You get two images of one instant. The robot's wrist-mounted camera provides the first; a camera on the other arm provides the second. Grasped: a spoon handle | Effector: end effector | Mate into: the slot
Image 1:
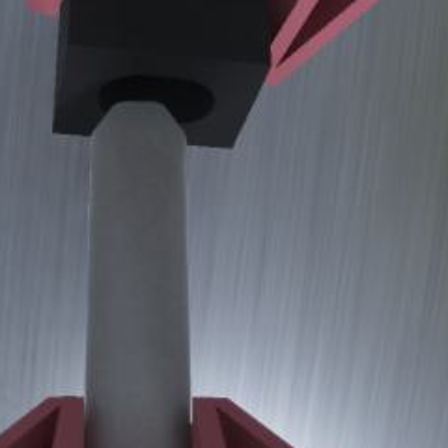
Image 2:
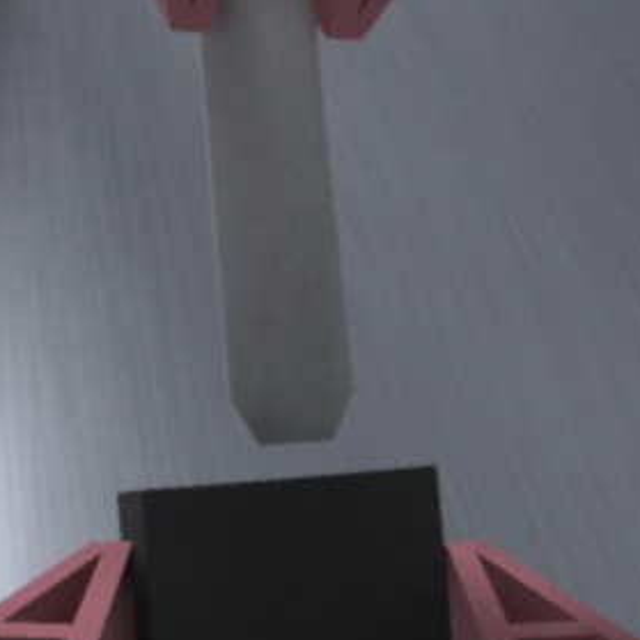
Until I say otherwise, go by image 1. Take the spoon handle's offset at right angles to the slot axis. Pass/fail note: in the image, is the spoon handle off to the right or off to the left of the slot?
Off to the left
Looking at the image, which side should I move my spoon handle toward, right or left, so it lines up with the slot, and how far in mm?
Right, 2.2 mm
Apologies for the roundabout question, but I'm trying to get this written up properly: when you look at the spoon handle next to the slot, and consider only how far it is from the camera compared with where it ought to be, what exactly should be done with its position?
Move it farther from the camera
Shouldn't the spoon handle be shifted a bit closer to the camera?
No
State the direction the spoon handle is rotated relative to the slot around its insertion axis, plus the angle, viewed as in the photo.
counterclockwise, 8°
